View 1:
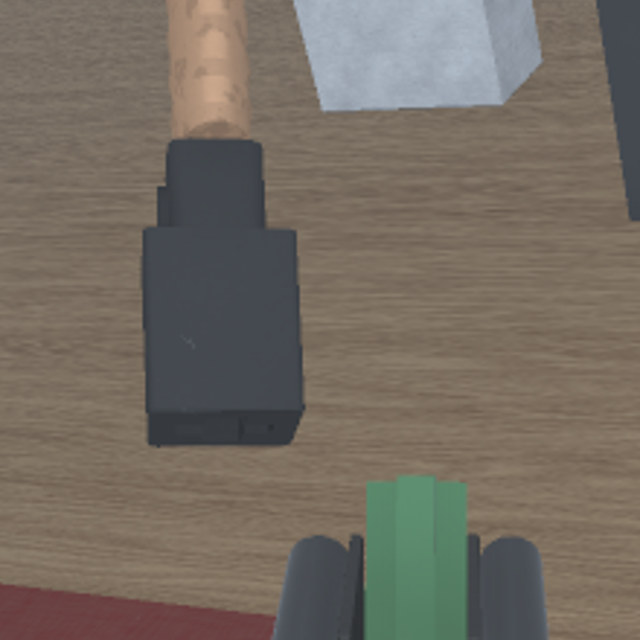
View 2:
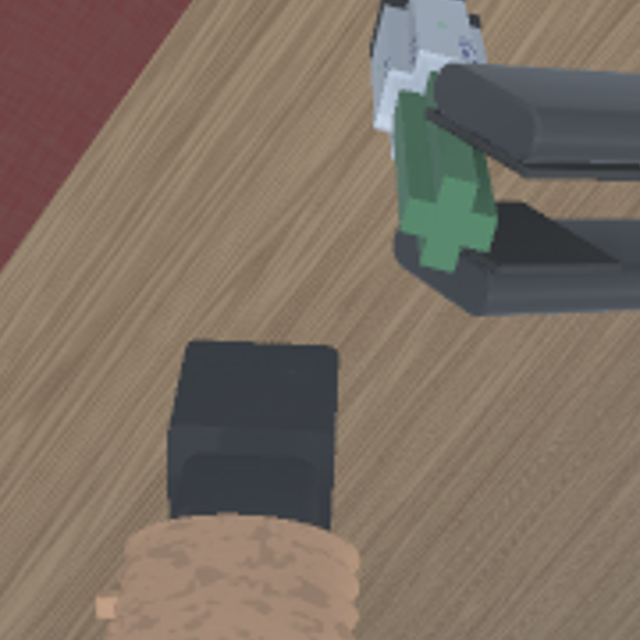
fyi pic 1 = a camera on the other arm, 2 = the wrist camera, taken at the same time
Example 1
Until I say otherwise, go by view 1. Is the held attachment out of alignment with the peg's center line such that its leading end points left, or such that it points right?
right

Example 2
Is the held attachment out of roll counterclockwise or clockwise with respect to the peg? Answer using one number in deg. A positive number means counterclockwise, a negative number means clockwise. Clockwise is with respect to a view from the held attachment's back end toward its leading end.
+11

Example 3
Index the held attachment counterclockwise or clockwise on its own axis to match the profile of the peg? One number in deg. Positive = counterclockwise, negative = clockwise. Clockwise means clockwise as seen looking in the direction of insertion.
-11

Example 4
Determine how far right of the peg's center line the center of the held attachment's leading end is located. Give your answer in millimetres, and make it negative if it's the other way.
-19.8

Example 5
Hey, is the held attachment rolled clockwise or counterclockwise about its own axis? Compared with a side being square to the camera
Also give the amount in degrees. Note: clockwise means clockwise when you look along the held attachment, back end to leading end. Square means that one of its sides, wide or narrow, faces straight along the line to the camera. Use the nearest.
4° counterclockwise

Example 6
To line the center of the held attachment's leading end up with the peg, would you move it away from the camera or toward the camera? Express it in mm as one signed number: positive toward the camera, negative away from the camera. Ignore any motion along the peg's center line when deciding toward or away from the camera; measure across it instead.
+16.9

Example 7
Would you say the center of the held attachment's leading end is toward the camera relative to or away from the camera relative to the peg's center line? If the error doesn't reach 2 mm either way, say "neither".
away
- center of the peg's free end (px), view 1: (417, 485)
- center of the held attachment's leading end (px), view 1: (224, 429)
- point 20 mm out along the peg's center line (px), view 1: (418, 287)
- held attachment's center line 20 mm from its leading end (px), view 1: (216, 250)
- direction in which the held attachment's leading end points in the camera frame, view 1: [0.06, 0.99, -0.13]
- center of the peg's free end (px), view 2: (448, 225)
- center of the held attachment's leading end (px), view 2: (261, 411)
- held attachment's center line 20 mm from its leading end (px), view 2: (249, 504)
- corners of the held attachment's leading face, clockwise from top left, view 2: (185, 337), (339, 344), (333, 482), (186, 475)
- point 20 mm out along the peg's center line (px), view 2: (457, 291)
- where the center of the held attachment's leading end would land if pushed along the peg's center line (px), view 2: (264, 378)
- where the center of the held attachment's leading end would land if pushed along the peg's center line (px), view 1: (222, 513)

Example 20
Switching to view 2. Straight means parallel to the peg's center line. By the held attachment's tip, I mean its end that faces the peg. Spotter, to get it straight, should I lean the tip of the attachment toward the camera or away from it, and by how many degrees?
Away from the camera, 3°

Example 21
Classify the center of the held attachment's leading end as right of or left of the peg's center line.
left

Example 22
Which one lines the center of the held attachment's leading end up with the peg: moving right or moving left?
right
